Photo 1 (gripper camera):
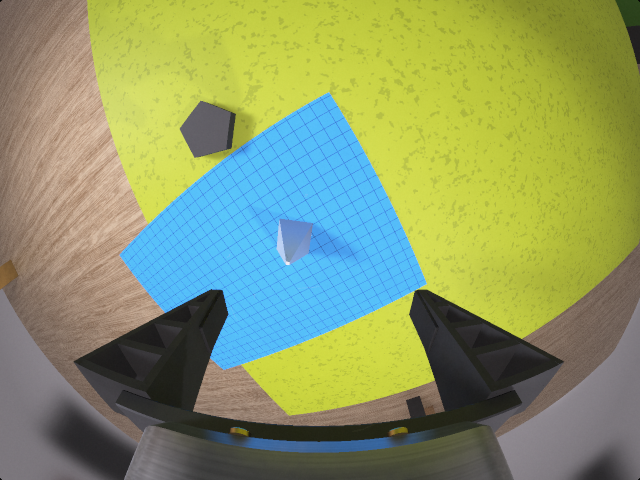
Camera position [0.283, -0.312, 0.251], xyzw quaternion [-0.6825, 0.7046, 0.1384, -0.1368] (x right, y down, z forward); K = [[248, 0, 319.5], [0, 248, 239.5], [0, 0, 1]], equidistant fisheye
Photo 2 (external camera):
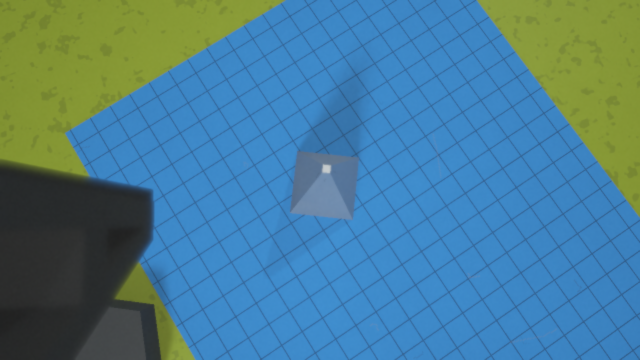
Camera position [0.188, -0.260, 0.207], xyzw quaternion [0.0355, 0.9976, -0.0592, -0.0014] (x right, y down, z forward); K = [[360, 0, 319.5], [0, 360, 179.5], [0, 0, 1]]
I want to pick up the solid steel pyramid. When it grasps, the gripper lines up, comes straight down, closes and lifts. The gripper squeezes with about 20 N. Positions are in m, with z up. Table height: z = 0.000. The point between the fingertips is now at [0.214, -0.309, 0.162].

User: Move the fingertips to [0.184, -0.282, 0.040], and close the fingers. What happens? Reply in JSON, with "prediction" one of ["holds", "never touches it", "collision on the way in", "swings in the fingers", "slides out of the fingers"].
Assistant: {"prediction": "holds"}

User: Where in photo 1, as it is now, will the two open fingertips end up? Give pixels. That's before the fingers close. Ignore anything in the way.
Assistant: [247, 251] and [337, 251]

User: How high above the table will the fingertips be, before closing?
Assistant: 0.040 m

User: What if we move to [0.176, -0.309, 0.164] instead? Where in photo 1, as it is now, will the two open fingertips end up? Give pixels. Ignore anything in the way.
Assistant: [242, 359] and [399, 358]

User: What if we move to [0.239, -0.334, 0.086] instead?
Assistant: [290, 205] and [412, 207]

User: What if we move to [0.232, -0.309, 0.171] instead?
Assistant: [210, 278] and [424, 279]

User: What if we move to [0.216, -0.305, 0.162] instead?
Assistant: [217, 300] and [404, 301]

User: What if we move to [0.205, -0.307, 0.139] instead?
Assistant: [237, 292] and [392, 292]

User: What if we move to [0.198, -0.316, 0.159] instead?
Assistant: [248, 325] and [417, 323]

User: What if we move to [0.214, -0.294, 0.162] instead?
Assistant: [197, 301] and [379, 305]
